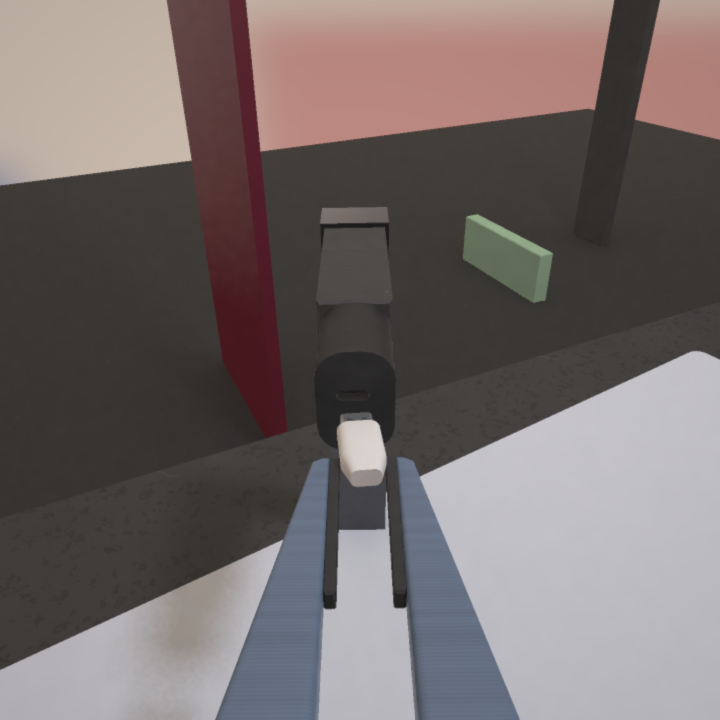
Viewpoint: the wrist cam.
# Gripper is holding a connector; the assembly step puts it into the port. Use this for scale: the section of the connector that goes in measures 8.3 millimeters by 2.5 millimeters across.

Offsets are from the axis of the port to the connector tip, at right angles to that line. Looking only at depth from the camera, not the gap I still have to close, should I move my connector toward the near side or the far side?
Toward the near side.

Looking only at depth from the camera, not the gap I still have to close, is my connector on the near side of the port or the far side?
It's on the far side.

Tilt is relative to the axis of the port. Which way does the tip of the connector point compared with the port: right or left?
Left

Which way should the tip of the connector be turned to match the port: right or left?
Right

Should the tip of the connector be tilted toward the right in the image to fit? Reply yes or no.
yes

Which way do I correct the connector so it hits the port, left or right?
left

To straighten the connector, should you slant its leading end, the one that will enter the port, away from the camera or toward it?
toward
